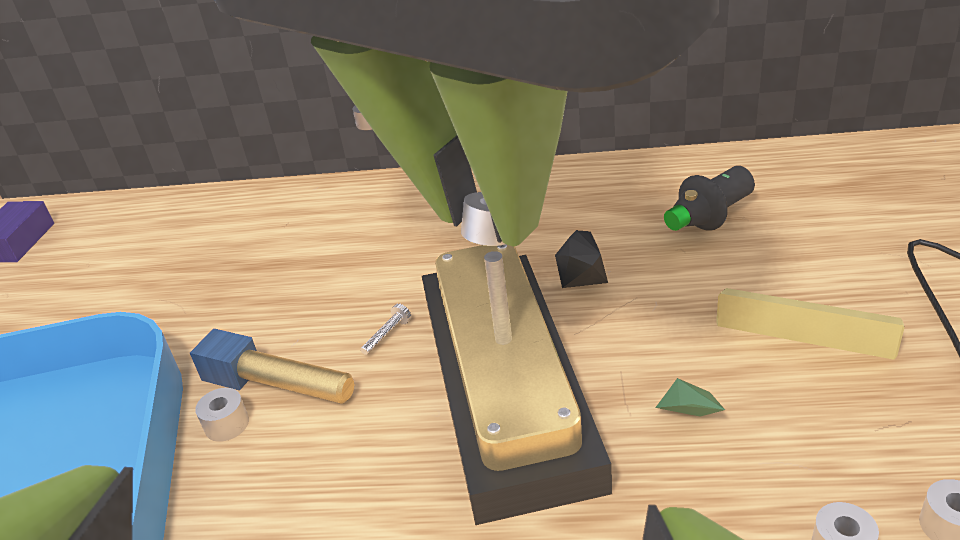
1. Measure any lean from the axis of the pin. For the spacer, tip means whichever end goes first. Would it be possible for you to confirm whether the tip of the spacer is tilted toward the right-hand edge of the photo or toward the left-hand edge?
It is tilted toward the left-hand edge.
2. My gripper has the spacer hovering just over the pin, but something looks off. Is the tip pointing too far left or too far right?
Too far left.
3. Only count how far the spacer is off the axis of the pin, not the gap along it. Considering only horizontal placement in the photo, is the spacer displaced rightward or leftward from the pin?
It's displaced leftward.
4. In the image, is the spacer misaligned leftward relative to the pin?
Yes
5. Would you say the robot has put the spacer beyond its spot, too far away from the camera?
No
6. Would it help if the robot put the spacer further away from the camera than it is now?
Yes
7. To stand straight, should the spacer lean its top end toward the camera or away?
toward
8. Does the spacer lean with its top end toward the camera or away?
away
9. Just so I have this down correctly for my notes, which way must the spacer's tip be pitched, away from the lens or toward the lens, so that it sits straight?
Away
